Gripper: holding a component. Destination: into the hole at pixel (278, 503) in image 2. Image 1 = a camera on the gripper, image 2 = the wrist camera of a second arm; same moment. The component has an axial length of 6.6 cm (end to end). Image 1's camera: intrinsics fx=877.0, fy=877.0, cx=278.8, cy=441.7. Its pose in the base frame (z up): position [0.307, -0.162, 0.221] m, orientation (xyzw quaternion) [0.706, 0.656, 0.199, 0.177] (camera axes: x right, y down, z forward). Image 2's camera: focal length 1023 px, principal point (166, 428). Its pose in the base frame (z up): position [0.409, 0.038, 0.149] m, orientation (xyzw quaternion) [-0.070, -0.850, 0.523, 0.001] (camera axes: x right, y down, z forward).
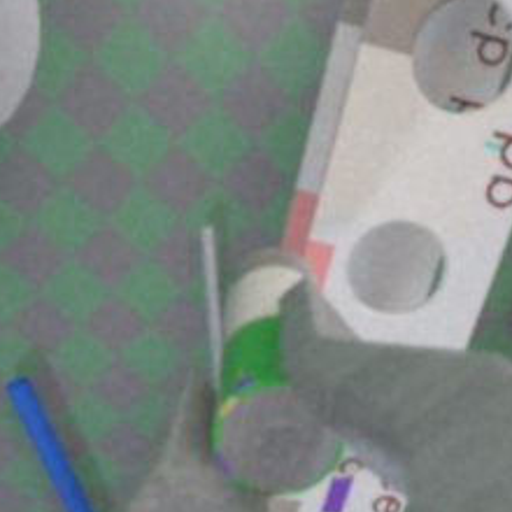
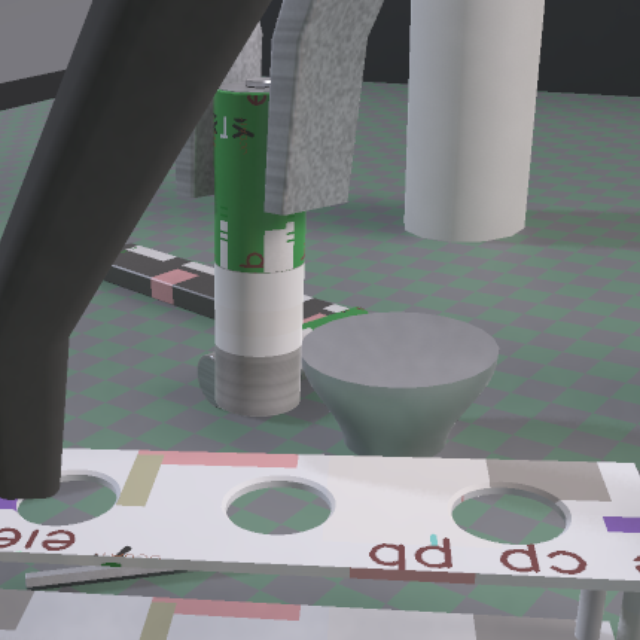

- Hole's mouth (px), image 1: (397, 271)
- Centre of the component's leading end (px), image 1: (273, 290)
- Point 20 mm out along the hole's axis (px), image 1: (414, 306)
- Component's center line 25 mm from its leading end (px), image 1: (274, 335)
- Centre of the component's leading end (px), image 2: (257, 400)
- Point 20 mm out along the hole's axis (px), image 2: (275, 413)
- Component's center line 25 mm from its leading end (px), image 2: (258, 289)
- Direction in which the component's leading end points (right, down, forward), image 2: [0.02, 0.90, 0.43]
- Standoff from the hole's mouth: 10 mm
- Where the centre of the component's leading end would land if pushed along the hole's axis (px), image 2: (258, 440)
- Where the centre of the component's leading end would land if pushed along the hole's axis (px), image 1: (271, 273)
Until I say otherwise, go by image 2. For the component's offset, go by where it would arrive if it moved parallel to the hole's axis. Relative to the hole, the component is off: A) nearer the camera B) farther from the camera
B
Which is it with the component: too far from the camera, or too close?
Too far from the camera, 27 mm.
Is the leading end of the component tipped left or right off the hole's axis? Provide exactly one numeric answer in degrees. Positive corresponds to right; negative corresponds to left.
-2
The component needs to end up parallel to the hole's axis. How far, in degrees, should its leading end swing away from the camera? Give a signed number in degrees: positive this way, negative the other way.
+2
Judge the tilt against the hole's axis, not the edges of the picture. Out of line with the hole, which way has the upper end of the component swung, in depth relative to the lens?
Away from the lens
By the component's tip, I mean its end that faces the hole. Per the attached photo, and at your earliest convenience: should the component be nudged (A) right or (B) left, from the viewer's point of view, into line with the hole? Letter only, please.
A
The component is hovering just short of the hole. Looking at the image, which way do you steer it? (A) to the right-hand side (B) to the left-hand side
A
